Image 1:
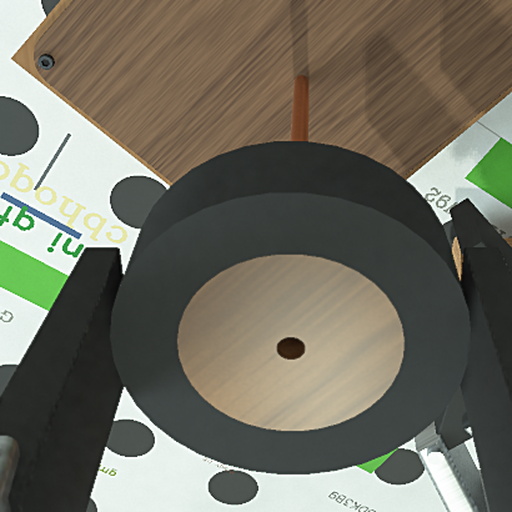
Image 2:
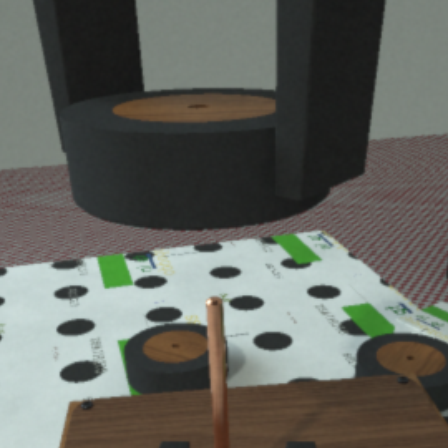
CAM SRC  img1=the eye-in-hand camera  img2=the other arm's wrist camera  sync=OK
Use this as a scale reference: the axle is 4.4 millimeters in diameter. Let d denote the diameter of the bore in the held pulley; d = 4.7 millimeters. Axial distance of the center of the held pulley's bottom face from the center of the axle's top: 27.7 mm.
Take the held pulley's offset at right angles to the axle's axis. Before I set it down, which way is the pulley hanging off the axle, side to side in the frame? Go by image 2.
Left
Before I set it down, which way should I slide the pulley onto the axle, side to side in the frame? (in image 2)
Right
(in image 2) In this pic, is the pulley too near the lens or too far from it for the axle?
Too near
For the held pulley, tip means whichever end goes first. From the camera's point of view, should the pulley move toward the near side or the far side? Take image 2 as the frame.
Toward the far side.
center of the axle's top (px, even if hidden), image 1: (297, 197)
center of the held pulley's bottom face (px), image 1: (293, 281)
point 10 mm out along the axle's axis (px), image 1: (296, 222)
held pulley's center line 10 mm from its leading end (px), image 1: (292, 317)
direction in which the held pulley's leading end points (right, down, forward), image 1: [0.00, -0.45, 0.89]
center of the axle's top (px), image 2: (214, 298)
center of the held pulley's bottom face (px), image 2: (203, 189)
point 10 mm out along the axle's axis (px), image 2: (212, 261)
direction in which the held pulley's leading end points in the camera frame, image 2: [0.01, 0.86, 0.51]
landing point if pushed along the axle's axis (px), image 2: (209, 300)
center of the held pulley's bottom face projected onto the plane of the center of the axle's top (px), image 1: (296, 203)
